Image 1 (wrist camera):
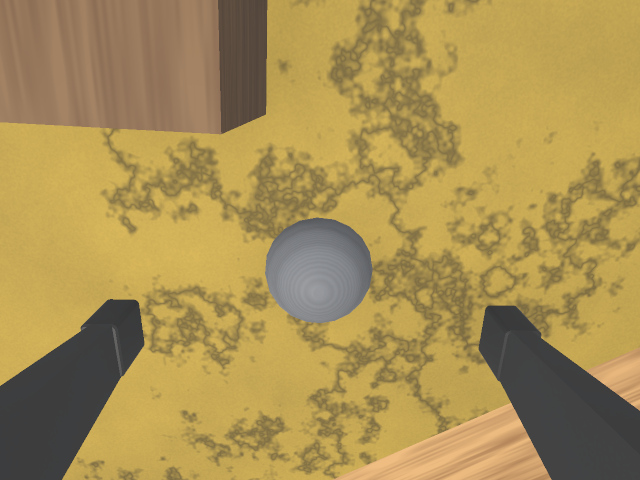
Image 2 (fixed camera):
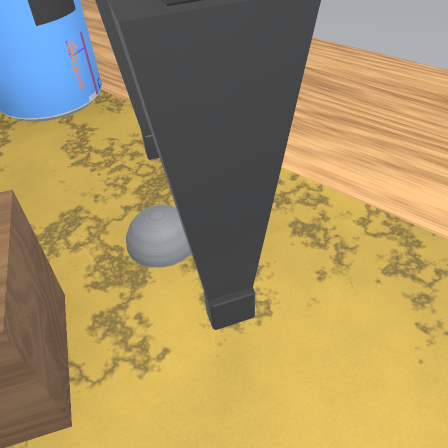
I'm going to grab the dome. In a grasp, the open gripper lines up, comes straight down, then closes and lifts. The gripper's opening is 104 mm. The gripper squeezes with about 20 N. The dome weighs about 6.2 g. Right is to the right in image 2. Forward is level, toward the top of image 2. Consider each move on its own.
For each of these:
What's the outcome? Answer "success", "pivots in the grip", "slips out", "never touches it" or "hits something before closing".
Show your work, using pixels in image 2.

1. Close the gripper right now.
Open fingertips: [163, 157] and [226, 303]
Their height above the table: 11 mm
Way in: clear.
The fingers overlap it by 4 mm from their tips.
They meet a corner or a slope.
That's too steep for friction to hold.
Answer: slips out

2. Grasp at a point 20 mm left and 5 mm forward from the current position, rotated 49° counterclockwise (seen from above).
Open fingertips: [59, 190] and [252, 237]
Their height above the table: 11 mm
Way in: clear.
The fingers overlap it by 6 mm from their tips.
They meet a corner or a slope.
That's too steep for friction to hold.
Answer: slips out
